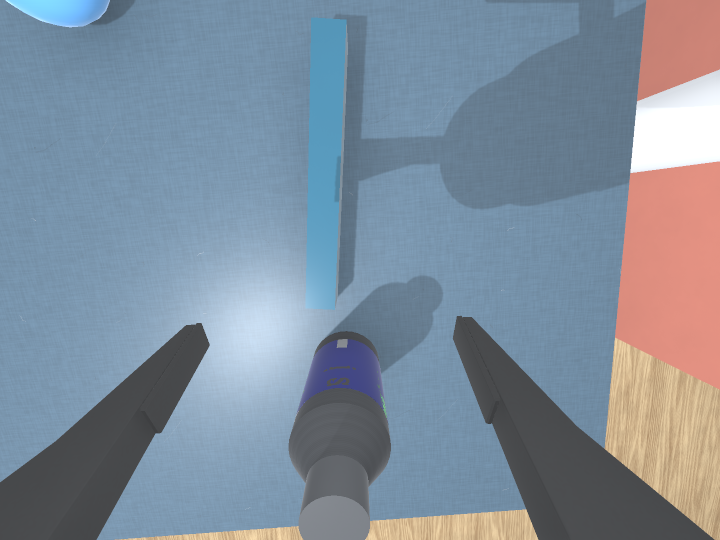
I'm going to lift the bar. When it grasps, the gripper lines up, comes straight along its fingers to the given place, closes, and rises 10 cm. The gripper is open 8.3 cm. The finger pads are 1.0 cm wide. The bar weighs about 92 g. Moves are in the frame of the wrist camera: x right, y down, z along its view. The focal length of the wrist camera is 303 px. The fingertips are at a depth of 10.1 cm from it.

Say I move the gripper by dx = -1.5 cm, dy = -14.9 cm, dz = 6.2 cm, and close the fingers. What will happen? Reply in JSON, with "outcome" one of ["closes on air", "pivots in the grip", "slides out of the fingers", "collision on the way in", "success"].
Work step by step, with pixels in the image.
Open fingertips: (237, 32) and (391, 28)
Their height above the table: 4.0 cm
Way in: clear.
Between the pads: nothing. They close 0.9 cm short of it.
Answer: {"outcome": "closes on air"}
